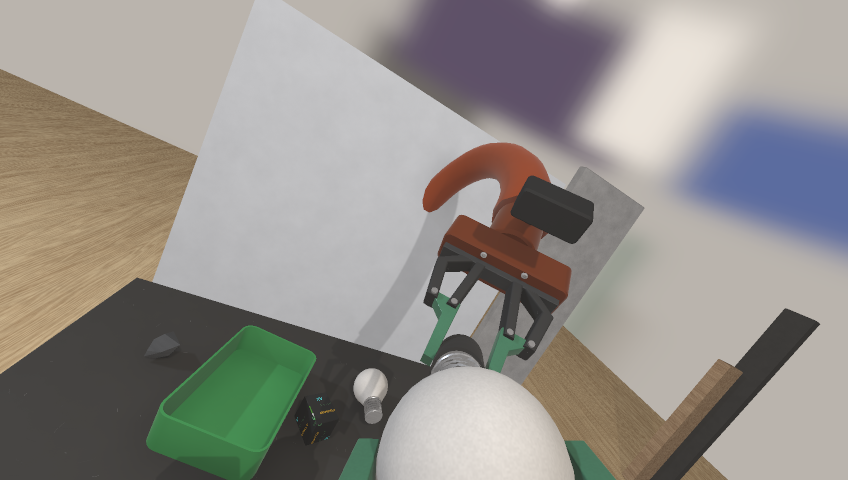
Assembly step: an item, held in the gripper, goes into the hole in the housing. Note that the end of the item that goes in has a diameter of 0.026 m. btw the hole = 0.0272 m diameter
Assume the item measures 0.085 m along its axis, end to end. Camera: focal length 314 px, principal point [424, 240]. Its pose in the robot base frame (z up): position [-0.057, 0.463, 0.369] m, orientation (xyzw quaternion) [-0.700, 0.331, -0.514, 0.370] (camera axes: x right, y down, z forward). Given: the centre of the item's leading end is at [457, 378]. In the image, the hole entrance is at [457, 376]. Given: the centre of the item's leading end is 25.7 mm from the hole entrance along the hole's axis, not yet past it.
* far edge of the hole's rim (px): [454, 401]
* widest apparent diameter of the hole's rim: 52 px
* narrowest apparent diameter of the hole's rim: 48 px
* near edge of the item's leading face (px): [460, 353]
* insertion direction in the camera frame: [0.14, 0.11, 0.98]
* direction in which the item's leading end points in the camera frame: [0.04, 0.00, 1.00]
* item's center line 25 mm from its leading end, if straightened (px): [455, 399]
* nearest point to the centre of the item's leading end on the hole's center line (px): [455, 393]
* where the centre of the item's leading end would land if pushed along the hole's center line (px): [459, 363]

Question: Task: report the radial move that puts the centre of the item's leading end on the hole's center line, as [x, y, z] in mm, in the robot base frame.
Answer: [-1.4, -2.7, -6.2]

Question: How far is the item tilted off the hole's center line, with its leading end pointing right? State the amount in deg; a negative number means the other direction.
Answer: -7

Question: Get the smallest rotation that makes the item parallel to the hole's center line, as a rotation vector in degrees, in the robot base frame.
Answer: [-2, 2, -8]

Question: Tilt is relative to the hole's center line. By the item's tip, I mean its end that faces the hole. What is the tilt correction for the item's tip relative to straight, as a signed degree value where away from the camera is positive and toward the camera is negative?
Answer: +6°

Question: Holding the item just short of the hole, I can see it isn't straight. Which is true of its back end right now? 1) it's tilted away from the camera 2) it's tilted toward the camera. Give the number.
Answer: 1

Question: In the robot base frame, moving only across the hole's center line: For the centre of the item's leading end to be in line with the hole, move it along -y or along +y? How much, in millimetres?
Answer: 3 mm -y

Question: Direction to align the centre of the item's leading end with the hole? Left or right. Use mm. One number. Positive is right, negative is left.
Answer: 0

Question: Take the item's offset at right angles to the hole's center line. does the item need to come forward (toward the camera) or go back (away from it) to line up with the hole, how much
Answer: back, 7 mm

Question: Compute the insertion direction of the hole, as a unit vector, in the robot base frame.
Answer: [0.97, 0.00, -0.22]
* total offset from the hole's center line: 7 mm
